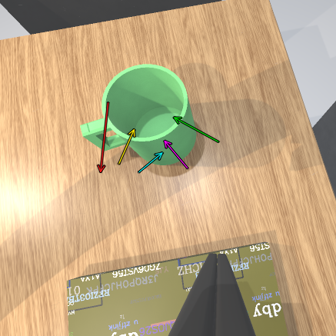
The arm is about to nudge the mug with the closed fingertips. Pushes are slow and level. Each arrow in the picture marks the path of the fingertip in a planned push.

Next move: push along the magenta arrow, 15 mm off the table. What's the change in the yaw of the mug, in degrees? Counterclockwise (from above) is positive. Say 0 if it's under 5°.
0
